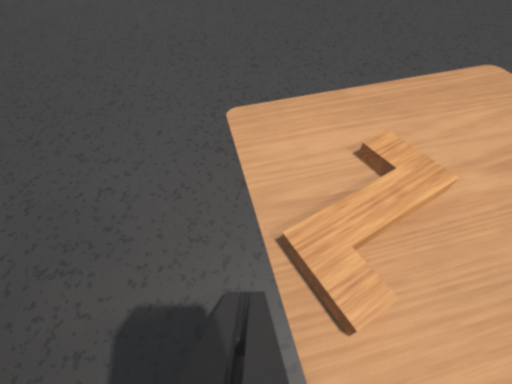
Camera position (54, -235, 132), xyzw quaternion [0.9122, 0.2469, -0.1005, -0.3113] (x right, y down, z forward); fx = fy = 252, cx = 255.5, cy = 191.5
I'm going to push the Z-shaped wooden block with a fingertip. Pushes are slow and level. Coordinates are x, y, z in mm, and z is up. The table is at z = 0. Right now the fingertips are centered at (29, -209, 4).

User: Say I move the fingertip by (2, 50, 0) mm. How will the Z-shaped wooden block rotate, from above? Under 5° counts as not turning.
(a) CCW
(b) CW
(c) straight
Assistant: b
